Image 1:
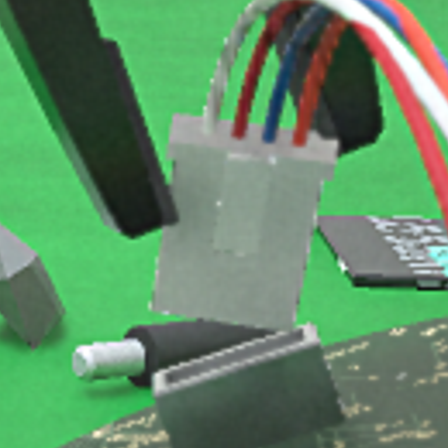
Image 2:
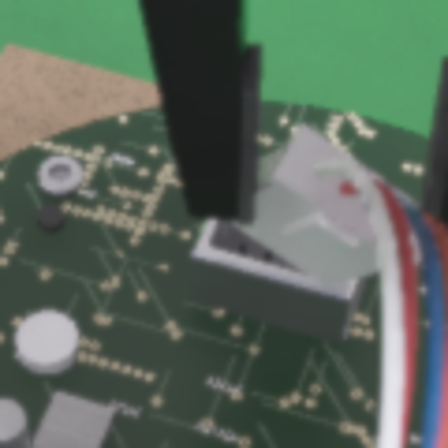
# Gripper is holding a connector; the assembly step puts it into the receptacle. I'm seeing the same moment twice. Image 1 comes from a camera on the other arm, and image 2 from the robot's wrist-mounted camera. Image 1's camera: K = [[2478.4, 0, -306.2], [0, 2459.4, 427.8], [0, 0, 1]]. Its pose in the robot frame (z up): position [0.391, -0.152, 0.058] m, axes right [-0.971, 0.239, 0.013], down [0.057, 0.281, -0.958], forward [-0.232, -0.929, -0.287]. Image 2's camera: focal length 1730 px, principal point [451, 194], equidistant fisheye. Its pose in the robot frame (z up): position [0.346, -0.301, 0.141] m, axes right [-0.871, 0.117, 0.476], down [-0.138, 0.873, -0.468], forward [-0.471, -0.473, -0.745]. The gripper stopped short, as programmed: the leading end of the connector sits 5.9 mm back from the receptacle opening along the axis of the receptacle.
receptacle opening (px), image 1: [233, 357]
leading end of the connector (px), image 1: [222, 309]
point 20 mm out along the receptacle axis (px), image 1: [172, 185]
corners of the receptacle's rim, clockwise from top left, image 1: [163, 372], [302, 327], [305, 341], [163, 386]
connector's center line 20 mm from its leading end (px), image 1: [252, 146]
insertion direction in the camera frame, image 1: [0.36, 0.91, 0.20]
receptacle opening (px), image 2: [281, 244]
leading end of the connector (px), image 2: [284, 229]
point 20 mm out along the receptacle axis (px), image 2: [290, 126]
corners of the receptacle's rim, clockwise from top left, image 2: [223, 205], [357, 243], [341, 285], [206, 246]
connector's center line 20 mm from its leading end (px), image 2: [354, 199]
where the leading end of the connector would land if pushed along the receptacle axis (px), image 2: [281, 261]
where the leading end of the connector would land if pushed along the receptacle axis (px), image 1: [240, 360]

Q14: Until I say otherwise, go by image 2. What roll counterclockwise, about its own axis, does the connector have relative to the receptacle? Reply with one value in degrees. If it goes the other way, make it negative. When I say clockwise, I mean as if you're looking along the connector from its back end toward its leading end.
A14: -7

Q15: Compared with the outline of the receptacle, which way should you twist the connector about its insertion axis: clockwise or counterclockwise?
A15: Twist it counterclockwise.

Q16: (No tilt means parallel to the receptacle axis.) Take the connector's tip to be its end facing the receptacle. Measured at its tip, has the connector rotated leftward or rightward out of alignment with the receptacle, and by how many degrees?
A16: Leftward, 19°

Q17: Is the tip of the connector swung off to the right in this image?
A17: No.

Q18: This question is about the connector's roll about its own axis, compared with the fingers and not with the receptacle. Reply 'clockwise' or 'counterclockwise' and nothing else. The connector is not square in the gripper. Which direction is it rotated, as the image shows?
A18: clockwise

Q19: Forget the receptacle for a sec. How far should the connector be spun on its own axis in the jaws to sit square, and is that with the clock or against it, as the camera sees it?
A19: 27 degrees against the clock

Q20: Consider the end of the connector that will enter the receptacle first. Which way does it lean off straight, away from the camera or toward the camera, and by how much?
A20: Away from the camera, 27°

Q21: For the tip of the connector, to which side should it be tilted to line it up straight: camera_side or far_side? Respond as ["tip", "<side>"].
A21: ["tip", "camera_side"]

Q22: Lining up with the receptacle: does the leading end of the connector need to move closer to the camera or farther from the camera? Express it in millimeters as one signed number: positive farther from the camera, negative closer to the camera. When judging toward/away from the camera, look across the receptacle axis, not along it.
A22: 2.3

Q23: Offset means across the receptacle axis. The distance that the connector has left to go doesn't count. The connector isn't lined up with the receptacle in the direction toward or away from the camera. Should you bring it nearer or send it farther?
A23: Farther

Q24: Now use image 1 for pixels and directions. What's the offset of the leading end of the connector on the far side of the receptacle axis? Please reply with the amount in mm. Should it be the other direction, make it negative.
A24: -2.2

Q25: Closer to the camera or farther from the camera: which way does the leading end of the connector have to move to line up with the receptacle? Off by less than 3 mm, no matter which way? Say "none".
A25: none
